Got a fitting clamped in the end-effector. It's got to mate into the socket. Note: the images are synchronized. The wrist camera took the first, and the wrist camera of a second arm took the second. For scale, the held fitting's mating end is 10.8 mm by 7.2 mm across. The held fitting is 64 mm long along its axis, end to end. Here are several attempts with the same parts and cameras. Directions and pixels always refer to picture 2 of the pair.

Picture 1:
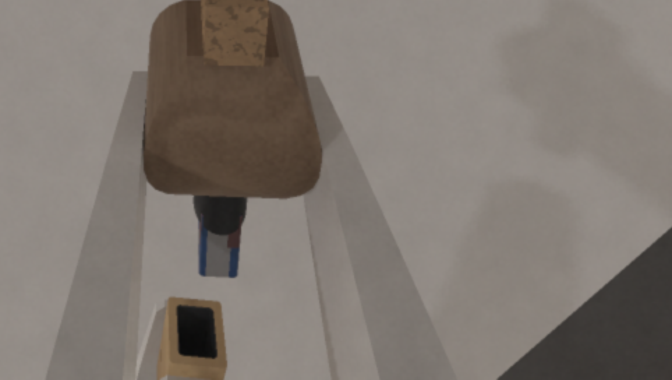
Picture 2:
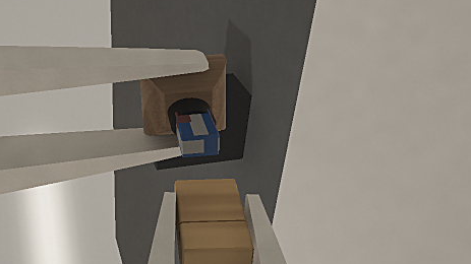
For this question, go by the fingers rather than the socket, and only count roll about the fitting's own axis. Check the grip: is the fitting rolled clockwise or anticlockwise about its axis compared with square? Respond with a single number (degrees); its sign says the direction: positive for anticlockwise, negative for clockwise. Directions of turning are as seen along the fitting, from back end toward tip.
1
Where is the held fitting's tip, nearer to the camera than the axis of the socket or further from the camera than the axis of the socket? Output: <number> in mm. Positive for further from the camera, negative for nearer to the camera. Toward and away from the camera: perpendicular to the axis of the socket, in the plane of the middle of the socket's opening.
-1.0
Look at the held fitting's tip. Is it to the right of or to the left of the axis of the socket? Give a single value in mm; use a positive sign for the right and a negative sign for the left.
1.6
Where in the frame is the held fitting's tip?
(200, 145)
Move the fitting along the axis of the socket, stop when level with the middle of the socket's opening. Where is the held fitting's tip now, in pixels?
(210, 193)
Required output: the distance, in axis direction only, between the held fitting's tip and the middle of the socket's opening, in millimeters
21.7

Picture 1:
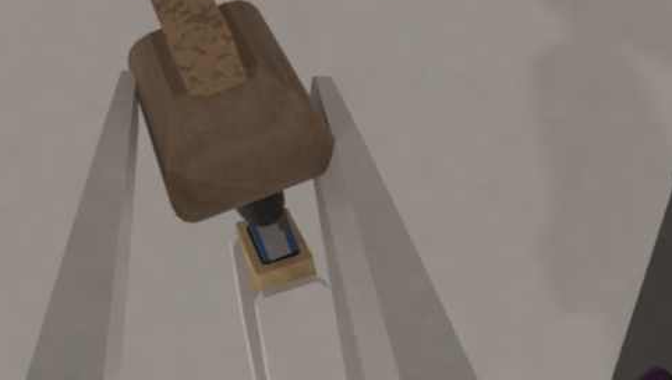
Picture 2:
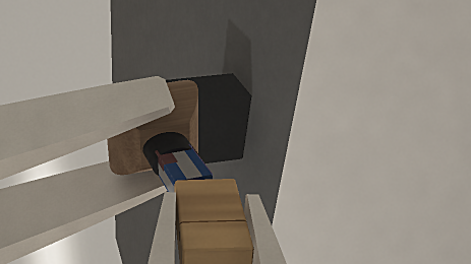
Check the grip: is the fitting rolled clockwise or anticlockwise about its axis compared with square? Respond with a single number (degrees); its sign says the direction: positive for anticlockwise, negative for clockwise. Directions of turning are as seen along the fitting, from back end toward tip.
16
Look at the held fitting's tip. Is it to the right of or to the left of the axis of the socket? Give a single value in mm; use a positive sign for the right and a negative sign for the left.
-2.3
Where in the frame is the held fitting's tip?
(193, 189)
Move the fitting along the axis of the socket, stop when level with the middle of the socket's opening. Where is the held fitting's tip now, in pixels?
(195, 197)
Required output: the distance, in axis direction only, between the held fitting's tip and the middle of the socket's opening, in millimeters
3.6

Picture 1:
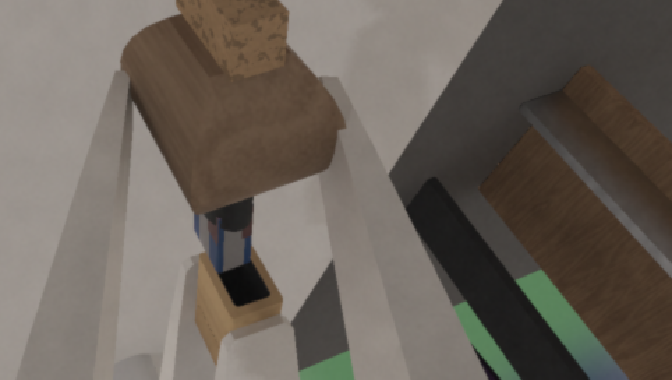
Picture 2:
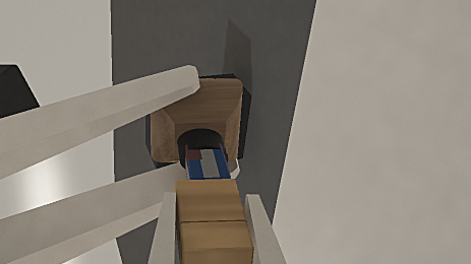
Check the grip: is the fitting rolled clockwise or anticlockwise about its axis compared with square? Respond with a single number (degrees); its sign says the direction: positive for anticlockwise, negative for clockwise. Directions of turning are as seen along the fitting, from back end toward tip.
24
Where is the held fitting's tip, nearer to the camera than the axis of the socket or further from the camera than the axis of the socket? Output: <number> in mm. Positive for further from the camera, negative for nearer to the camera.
3.7
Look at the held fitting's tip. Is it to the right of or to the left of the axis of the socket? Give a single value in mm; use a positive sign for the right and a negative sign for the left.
2.0
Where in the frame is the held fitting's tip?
(210, 187)
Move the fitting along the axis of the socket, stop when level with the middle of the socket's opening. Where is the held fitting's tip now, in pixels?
(214, 207)
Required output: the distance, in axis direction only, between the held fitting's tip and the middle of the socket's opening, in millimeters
7.9

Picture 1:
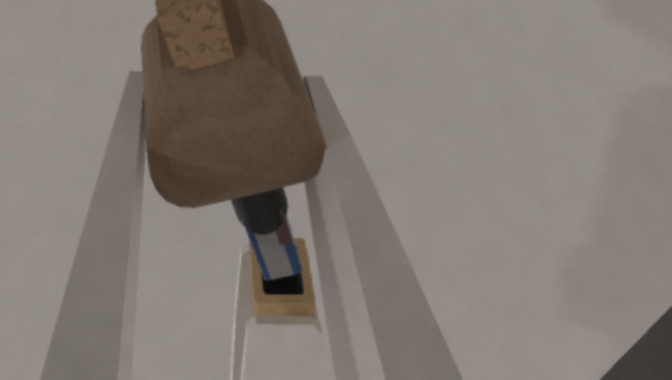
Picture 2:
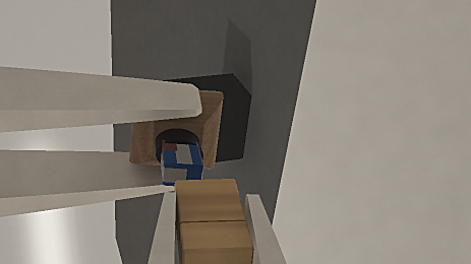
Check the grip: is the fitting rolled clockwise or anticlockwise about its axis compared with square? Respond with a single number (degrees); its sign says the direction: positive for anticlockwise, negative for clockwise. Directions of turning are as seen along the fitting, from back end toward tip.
5
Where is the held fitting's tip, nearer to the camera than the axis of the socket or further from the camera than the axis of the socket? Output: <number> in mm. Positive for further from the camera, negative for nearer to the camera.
0.1
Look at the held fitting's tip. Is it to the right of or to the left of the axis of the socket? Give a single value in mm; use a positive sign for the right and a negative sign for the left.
-4.6
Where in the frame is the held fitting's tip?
(182, 175)
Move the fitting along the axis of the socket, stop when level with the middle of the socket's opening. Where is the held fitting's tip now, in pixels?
(186, 200)
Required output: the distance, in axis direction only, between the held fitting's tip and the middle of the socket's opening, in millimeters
10.6

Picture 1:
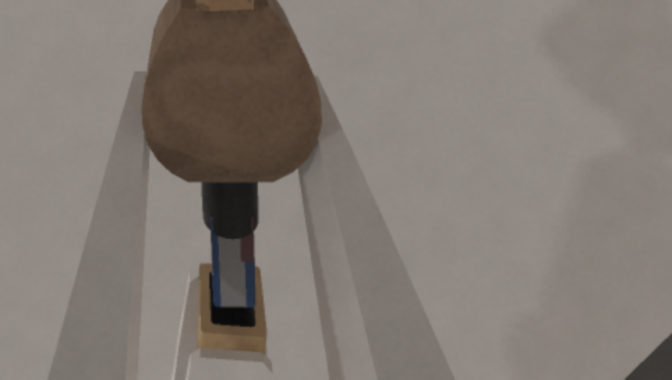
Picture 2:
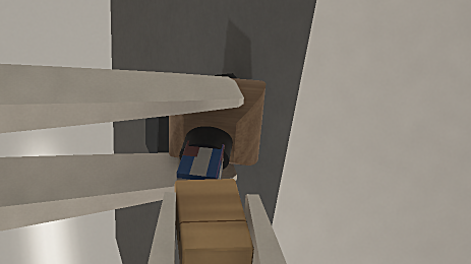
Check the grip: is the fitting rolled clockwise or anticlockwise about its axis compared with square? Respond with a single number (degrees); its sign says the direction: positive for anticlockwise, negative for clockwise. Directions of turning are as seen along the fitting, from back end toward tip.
0
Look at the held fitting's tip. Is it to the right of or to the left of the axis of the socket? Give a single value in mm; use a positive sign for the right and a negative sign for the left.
-1.5
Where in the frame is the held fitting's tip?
(196, 186)
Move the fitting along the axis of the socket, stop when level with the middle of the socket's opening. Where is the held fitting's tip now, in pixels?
(198, 197)
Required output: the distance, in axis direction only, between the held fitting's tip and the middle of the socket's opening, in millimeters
4.7
